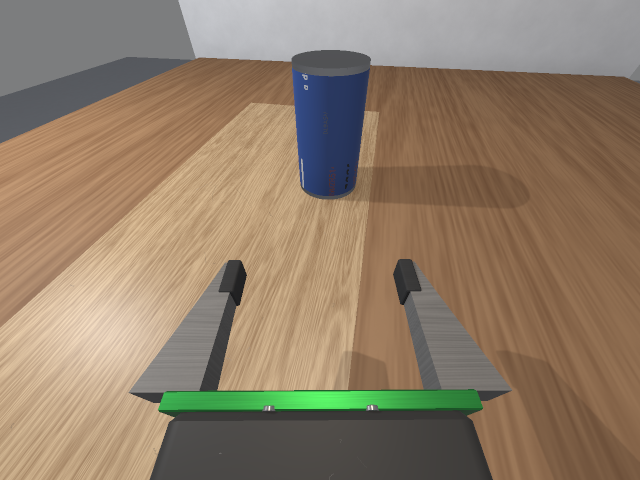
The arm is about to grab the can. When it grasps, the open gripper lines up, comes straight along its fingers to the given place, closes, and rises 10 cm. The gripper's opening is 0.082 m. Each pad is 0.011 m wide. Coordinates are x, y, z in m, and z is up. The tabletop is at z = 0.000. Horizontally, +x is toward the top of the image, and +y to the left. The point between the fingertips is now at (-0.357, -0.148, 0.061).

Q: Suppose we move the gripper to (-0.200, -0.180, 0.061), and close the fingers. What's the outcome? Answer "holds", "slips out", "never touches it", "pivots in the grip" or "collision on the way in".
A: collision on the way in

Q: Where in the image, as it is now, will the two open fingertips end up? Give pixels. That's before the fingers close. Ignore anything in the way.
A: (310, 137) and (394, 137)

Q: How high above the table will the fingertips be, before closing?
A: 0.061 m

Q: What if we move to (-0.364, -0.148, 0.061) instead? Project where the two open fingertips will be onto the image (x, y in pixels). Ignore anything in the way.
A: (242, 277) and (397, 276)

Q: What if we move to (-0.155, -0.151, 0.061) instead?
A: (284, 119) and (359, 118)

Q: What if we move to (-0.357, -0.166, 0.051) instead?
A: (279, 277) and (421, 277)

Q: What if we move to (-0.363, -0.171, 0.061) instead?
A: (285, 276) and (440, 276)

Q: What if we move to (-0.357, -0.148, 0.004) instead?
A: (262, 315) and (377, 315)

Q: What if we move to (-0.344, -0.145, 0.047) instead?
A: (249, 264) and (380, 263)

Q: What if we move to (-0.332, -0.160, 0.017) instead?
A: (280, 275) and (391, 275)

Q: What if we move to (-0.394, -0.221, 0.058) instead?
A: (389, 338) and (571, 337)
